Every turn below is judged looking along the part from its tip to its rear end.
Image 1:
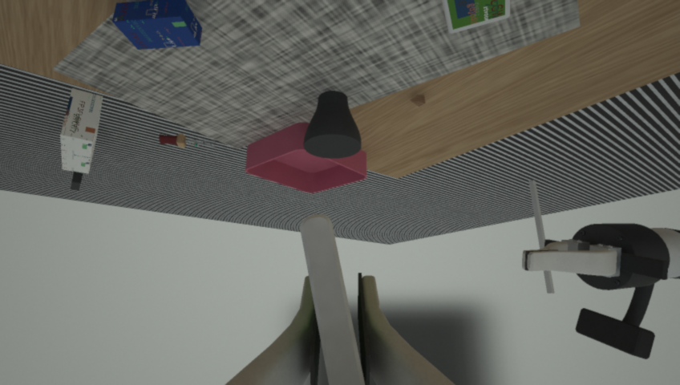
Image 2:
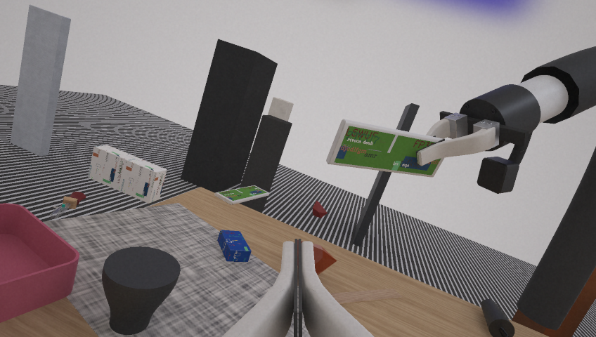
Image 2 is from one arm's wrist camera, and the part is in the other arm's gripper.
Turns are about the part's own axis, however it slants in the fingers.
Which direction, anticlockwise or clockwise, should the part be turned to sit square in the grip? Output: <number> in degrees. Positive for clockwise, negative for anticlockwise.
-12
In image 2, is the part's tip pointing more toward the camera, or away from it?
toward
